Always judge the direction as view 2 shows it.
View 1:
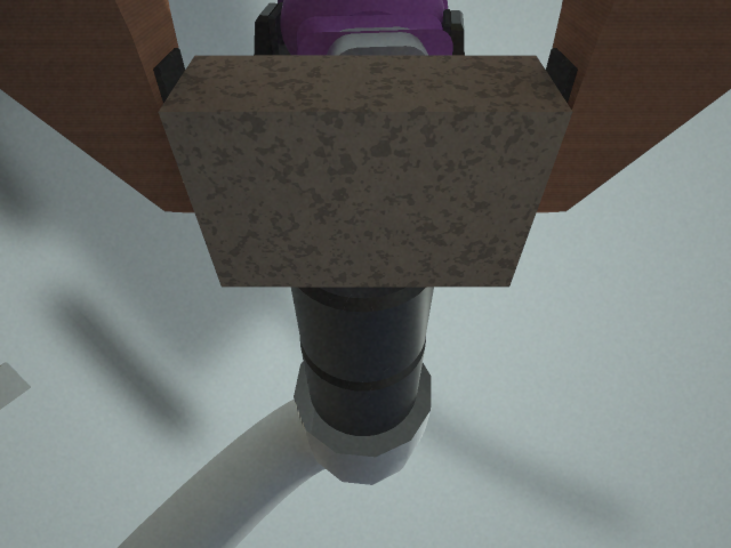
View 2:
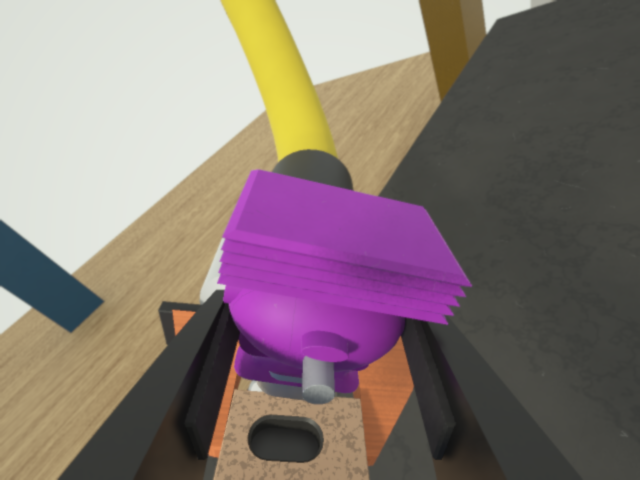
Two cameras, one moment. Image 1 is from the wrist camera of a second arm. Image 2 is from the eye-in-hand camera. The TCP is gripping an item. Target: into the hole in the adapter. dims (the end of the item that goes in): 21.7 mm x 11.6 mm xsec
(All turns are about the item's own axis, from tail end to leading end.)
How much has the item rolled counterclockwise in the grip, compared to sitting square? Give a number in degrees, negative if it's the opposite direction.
1
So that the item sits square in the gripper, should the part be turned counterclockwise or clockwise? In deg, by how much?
Clockwise, 1°
